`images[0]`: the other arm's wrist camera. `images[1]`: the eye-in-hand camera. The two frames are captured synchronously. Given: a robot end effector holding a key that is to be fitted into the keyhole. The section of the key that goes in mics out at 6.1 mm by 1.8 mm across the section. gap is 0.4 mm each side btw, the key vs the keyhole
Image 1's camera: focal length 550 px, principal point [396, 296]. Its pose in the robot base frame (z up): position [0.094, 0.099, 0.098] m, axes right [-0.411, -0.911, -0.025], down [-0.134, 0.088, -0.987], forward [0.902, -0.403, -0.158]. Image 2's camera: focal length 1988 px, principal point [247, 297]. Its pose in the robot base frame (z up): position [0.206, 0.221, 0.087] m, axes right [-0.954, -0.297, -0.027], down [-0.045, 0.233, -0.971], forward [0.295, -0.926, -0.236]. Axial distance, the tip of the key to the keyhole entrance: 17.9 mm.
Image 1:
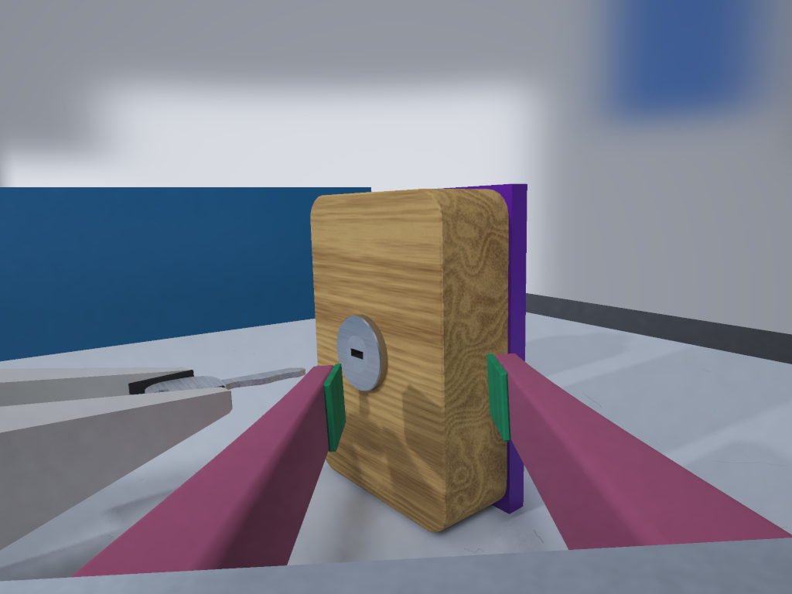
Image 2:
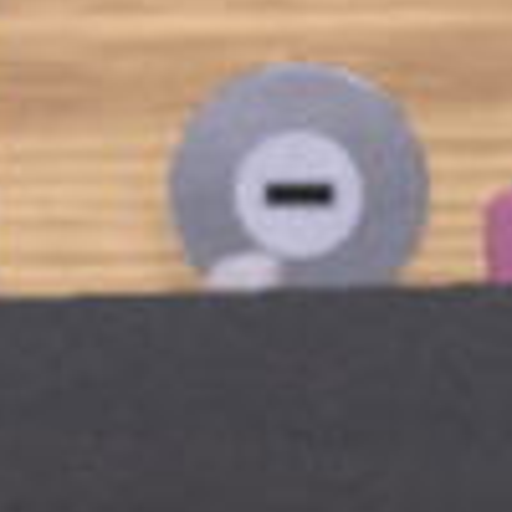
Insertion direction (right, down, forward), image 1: [0.78, -0.12, 0.62]
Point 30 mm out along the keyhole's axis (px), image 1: [272, 372]

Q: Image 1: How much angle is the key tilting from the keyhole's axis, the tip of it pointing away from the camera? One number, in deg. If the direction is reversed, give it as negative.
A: -5

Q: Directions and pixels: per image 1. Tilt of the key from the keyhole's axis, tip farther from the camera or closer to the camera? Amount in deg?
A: 5 deg closer
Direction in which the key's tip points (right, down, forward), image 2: [0.14, -0.23, 0.96]
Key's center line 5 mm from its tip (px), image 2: [251, 276]
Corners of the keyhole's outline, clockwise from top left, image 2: [262, 182], [334, 180], [334, 207], [263, 208]
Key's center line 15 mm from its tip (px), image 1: [257, 379]

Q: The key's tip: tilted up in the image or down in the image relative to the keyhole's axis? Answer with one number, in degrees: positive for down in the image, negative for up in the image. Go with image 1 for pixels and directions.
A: 2

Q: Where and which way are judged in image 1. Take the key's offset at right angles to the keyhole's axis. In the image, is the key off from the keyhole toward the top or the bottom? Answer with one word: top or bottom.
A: bottom
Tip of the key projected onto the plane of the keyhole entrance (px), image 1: [352, 360]
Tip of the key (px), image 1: [304, 371]

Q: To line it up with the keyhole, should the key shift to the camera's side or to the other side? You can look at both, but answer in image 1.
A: the camera's side
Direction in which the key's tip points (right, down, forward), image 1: [0.83, -0.10, 0.54]
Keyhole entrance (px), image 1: [357, 353]
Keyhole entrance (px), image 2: [298, 194]
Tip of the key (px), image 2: [259, 264]
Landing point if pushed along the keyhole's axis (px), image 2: [267, 223]
